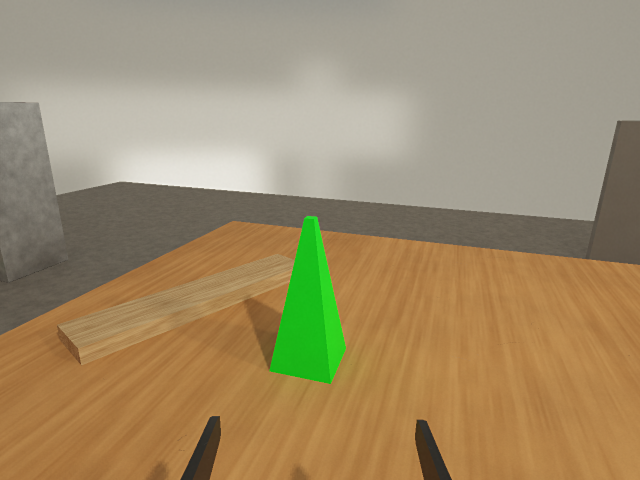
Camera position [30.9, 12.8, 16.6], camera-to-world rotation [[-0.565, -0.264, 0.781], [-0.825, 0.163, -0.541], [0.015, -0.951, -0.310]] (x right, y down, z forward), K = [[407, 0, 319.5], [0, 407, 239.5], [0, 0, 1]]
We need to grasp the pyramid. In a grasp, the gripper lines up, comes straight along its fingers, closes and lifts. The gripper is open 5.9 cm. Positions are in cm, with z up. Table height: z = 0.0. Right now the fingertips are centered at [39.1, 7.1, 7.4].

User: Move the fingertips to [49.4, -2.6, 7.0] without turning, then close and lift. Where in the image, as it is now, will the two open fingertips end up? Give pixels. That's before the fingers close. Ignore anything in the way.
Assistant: [307, 265] and [400, 267]

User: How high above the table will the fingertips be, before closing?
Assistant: 7.0 cm

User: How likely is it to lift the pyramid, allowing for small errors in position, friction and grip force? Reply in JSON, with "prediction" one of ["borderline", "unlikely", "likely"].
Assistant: {"prediction": "unlikely"}

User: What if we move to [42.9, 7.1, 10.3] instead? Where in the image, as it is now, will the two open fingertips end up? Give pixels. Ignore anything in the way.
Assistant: [174, 291] and [341, 294]

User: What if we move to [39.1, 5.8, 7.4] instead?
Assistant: [260, 407] and [444, 411]

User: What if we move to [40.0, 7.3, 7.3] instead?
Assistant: [205, 410] and [390, 413]

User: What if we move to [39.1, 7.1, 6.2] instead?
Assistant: [222, 455] and [412, 458]
